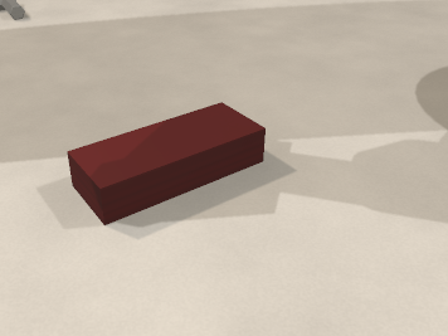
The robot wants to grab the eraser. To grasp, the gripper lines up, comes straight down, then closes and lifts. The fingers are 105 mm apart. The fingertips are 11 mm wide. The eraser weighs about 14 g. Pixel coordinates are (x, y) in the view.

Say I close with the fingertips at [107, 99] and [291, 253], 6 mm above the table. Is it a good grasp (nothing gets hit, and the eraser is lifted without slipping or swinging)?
Yes.
